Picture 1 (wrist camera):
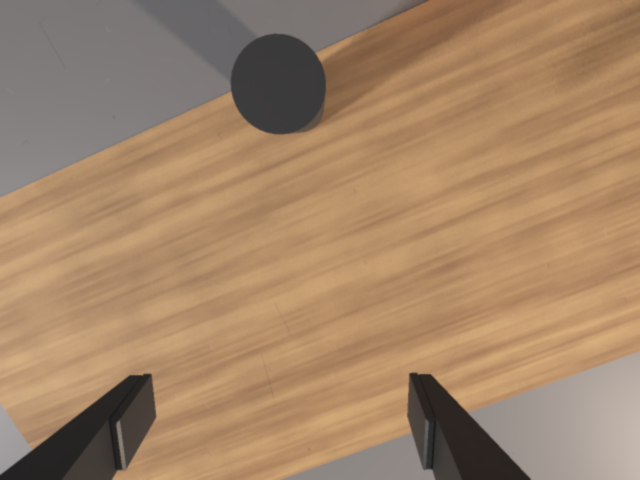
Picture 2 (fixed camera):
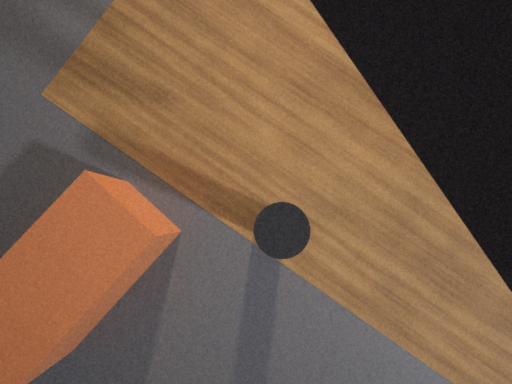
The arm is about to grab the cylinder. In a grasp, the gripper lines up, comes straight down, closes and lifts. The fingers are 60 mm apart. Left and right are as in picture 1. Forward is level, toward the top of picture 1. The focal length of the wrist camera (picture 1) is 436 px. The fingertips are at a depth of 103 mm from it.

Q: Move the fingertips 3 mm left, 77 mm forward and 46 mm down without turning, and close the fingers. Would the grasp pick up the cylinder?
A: Yes

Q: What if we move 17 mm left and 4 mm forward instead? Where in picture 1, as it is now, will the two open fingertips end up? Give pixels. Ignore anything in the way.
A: (79, 378) and (334, 377)

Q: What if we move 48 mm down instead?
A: (205, 312) and (379, 311)

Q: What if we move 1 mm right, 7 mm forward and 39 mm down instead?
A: (200, 303) and (388, 302)

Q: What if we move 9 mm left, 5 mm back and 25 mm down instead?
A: (156, 360) and (358, 359)

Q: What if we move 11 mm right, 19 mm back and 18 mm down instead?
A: (220, 415) and (429, 414)

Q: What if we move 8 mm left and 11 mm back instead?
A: (127, 433) and (374, 432)

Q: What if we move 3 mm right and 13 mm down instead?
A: (185, 366) and (411, 365)
